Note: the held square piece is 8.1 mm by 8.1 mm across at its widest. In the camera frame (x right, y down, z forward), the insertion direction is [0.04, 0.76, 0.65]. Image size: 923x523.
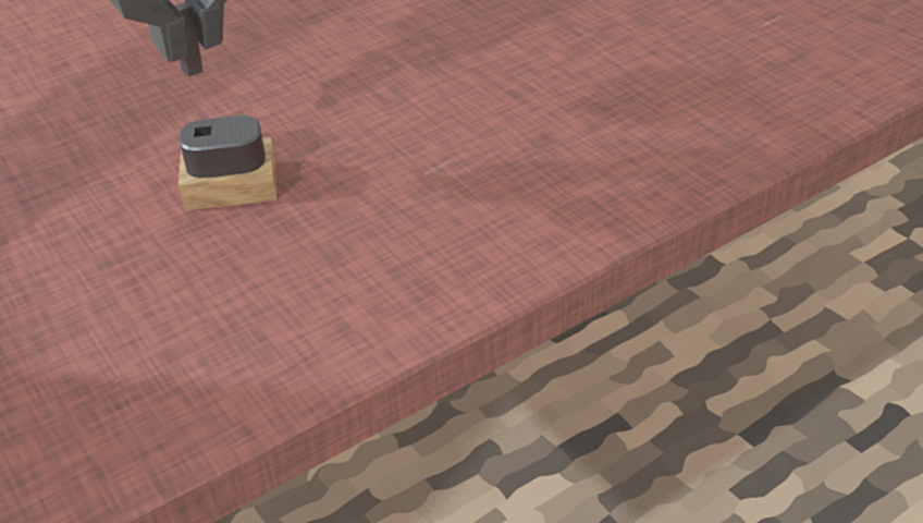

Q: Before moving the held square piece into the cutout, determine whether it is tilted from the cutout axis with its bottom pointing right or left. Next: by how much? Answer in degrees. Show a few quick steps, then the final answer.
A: Bottom at (192, 71)
30 mm back along its center line: (183, 17)
If it were straight, that would be at (180, 19)
The difference has a component of 3.0 px right
At about 2.07 px/mm, that's 3.0 / 2.07 = 1.4 mm
Its top leans asin(1.4 / 30) = 3° that way, so its bottom points left
Answer: 3° left
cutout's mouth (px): (202, 131)
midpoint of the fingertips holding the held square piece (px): (187, 42)
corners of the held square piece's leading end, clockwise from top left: (181, 71), (196, 66), (203, 72), (189, 77)
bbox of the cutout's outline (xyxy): [193, 125, 211, 137]
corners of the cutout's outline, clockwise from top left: (194, 127), (211, 125), (211, 135), (193, 137)
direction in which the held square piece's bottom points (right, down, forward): [0.00, 0.78, 0.62]
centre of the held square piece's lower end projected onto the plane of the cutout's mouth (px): (206, 133)
